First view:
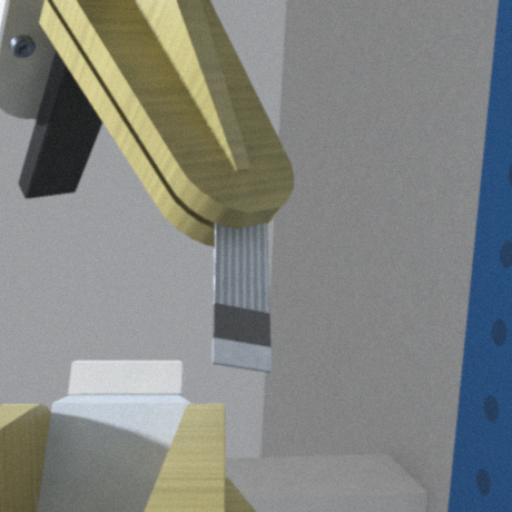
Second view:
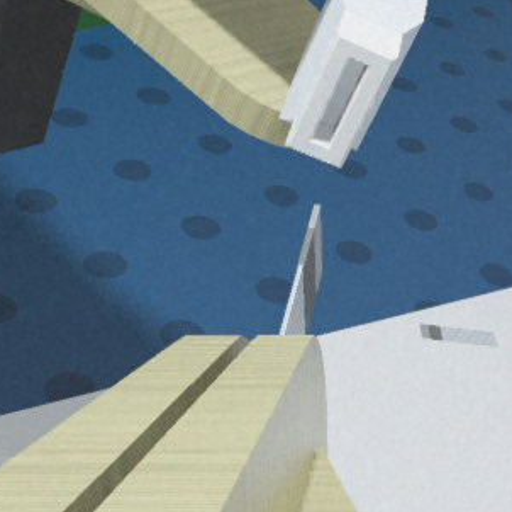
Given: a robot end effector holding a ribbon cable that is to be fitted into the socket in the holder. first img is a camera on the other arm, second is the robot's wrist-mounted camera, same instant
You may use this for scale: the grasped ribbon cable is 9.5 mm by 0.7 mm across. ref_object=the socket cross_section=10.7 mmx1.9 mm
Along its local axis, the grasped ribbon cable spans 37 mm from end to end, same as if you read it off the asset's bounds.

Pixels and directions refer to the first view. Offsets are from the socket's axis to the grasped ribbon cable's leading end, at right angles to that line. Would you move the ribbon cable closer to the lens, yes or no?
Yes
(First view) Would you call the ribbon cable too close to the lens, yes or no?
No
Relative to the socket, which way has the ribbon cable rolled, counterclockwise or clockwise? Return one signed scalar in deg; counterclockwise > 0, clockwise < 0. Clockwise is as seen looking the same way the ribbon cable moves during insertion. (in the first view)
22
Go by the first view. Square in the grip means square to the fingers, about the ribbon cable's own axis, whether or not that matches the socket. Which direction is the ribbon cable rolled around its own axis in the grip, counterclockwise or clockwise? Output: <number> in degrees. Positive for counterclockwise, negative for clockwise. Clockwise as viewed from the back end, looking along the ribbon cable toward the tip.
-3
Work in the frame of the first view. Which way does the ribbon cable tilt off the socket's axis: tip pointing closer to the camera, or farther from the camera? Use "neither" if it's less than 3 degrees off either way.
neither
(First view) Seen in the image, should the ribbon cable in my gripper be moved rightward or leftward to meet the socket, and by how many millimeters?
Leftward, 16.3 mm
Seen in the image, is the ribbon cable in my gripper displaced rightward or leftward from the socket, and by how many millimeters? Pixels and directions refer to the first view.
Rightward, 16.3 mm
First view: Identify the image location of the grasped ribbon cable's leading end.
(242, 367)
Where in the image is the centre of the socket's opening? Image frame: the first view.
(130, 368)
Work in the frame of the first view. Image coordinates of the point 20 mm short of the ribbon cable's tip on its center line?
(241, 255)
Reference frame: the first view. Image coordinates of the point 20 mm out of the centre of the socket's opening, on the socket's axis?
(140, 250)
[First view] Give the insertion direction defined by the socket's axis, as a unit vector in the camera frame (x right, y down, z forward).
[0.00, 0.88, -0.48]
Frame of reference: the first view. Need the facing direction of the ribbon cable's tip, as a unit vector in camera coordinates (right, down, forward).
[0.00, 0.88, -0.48]
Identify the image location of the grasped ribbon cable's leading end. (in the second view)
(318, 238)
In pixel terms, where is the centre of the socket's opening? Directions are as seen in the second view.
(338, 104)
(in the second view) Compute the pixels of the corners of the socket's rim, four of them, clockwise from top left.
(350, 59), (367, 67), (328, 146), (311, 139)
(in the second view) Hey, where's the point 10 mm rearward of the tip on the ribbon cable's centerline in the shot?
(302, 300)
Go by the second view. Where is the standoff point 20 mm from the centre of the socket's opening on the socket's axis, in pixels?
(304, 224)
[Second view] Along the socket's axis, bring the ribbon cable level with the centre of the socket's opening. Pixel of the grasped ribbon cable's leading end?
(321, 228)
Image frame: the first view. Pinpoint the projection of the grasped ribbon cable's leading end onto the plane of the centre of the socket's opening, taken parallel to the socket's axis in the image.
(242, 379)
